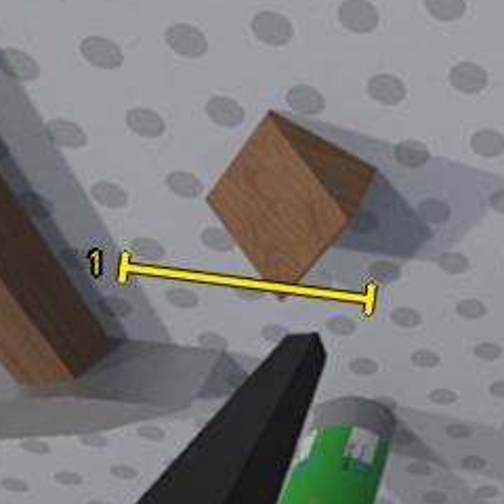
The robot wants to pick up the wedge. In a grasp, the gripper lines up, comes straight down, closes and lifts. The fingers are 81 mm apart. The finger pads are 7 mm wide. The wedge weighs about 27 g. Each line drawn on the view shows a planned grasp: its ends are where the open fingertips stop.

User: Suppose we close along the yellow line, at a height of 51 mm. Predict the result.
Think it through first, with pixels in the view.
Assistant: Open fingertips: (123, 267) and (369, 299)
Way in: clear.
Between the pads: nothing. They close 21 mm short of it.
Answer: The fingers miss it, and close on air.
